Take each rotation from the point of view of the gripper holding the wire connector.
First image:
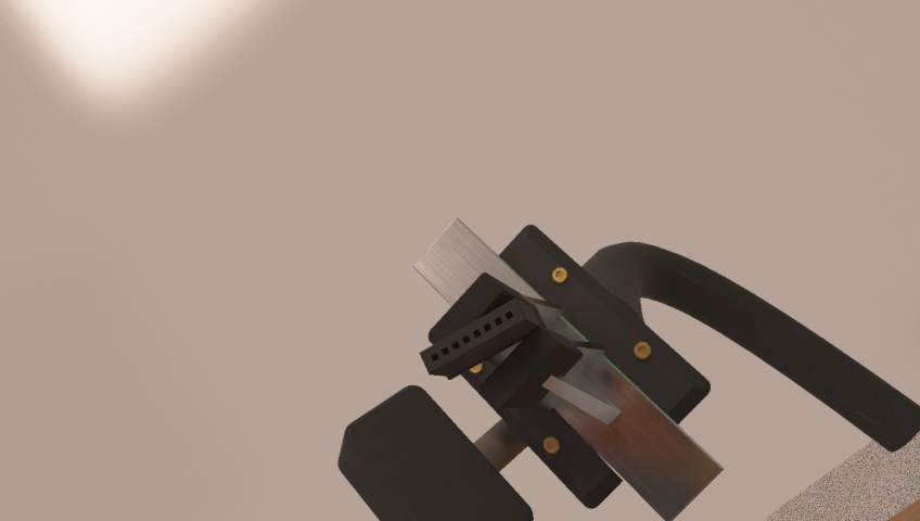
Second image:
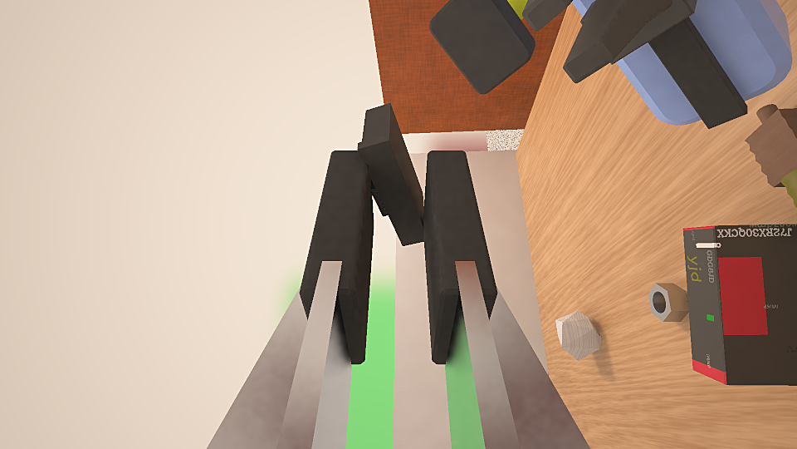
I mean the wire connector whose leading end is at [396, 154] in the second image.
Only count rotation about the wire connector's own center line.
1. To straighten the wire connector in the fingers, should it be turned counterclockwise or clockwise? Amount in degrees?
Clockwise, 18 degrees
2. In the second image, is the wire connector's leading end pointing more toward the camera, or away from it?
Away
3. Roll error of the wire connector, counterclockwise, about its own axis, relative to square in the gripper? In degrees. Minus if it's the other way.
18
